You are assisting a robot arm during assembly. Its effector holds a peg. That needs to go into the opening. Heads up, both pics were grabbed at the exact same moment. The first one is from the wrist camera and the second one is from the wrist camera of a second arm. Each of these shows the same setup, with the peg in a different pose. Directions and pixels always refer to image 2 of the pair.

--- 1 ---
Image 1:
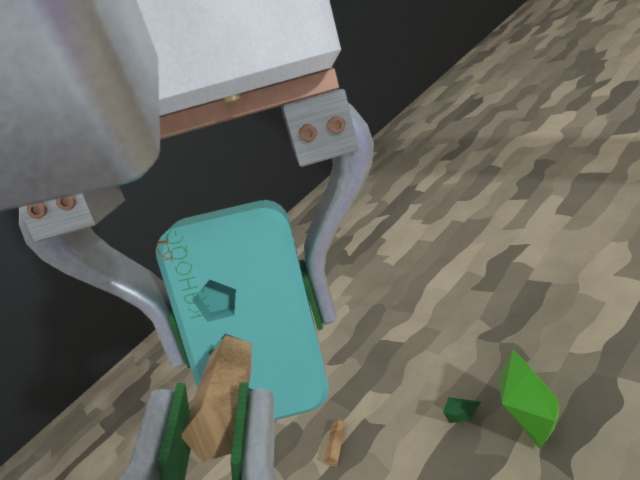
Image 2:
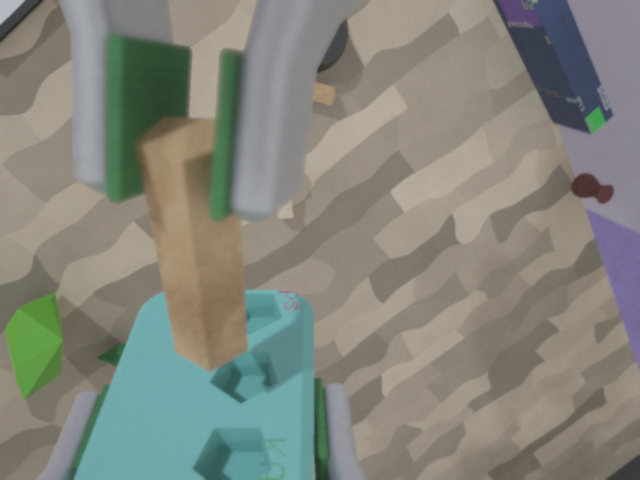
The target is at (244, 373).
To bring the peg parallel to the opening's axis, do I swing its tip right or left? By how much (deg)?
Right, 1°

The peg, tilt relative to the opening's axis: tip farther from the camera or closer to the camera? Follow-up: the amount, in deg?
Farther, 2°

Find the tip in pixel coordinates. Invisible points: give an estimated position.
(213, 342)

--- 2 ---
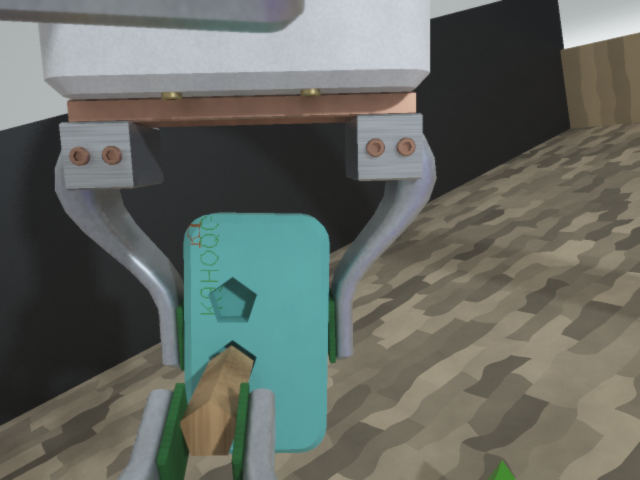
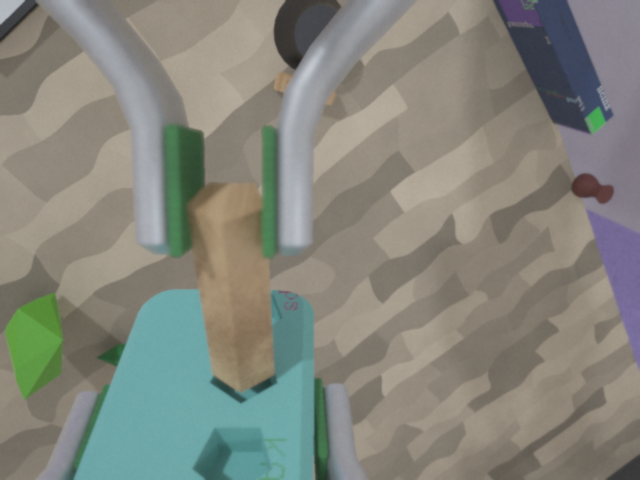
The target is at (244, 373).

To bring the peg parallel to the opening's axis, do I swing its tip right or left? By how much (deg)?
0°

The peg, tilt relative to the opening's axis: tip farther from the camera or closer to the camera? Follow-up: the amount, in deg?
0°

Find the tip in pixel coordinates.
(244, 366)

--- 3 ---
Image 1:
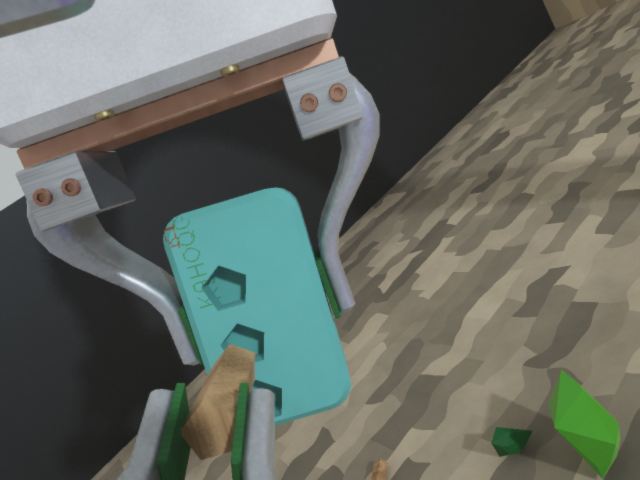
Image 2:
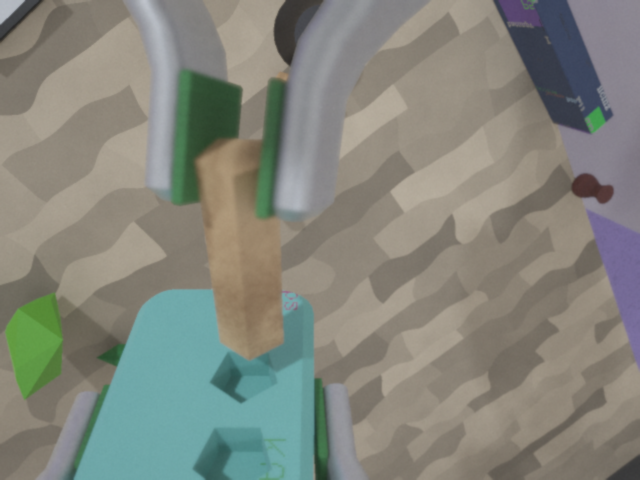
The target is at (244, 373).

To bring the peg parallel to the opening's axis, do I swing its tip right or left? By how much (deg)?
0°

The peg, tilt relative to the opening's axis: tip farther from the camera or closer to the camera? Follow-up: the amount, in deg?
0°

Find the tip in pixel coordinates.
(252, 335)

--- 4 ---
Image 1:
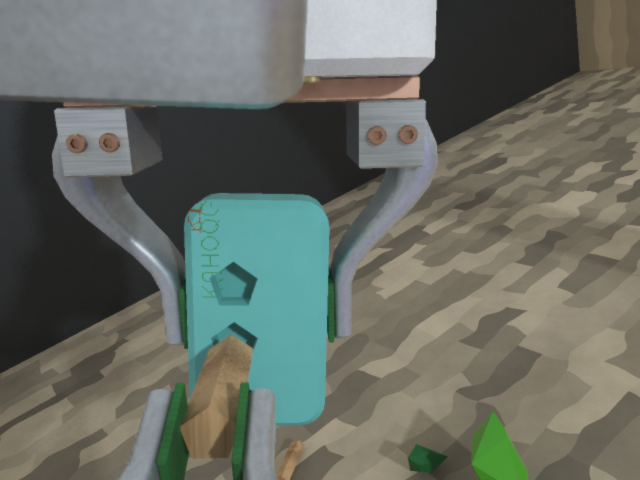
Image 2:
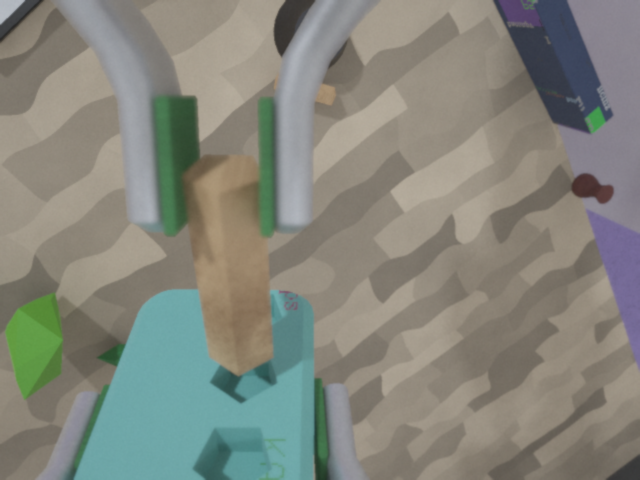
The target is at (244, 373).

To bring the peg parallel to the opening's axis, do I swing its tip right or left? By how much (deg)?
0°

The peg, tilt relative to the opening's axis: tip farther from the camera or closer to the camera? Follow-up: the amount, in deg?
0°

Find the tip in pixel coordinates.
(242, 349)

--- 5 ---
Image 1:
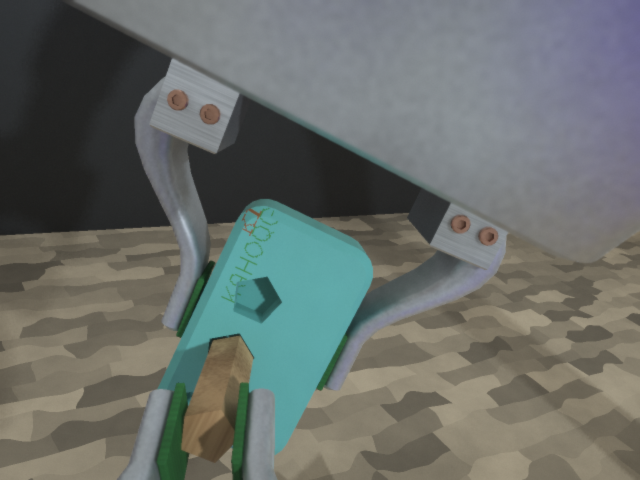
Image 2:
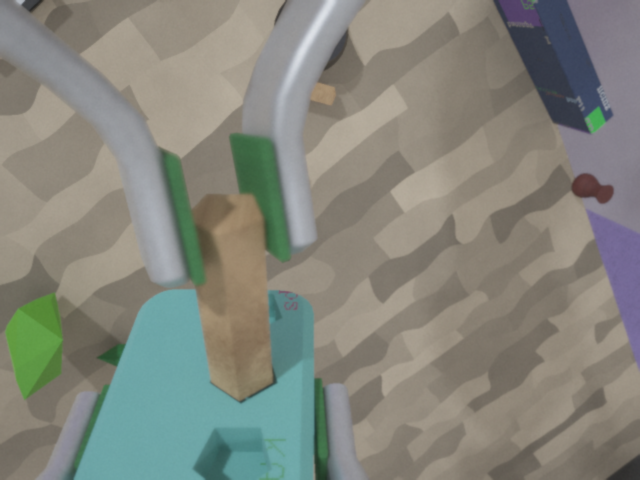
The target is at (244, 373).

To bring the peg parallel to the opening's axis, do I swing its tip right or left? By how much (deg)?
0°

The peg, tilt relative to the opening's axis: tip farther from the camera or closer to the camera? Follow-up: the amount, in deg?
0°

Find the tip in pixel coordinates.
(243, 374)

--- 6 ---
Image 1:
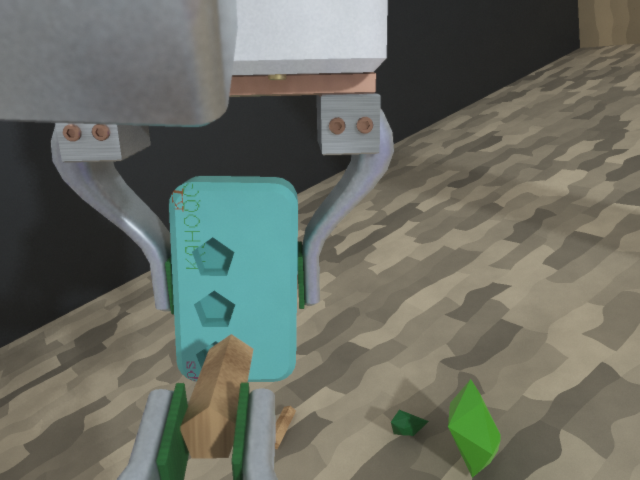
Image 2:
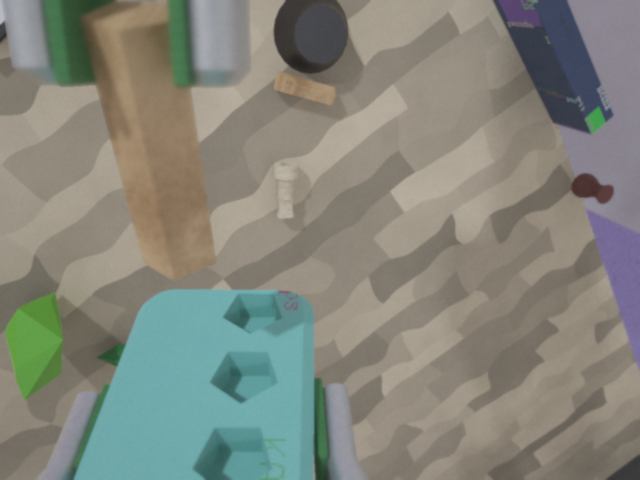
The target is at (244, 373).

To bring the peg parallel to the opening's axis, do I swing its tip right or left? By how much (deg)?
Left, 1°

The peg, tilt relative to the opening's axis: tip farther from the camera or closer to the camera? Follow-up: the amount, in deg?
Farther, 2°

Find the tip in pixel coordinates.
(182, 255)
